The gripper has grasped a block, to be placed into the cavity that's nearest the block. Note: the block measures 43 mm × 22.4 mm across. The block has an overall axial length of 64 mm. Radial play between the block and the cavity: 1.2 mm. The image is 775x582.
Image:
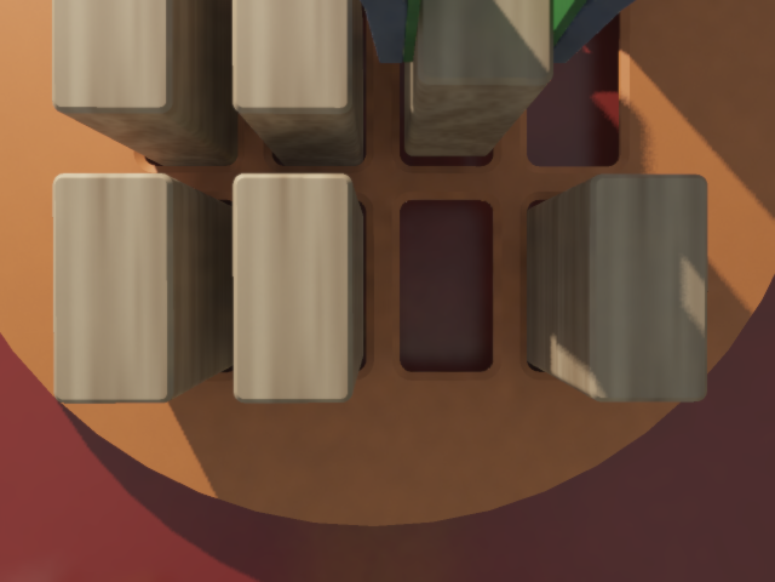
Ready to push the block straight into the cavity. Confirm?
Yes. It's lined up and straight, so push it straight in.
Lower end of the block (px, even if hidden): (447, 73)
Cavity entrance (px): (447, 78)
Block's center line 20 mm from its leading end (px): (456, 46)
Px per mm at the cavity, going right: 3.8
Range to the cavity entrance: 18.1 cm
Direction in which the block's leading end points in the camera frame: [-0.02, -0.01, 1.00]
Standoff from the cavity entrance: 1.1 mm
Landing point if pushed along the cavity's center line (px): (447, 74)
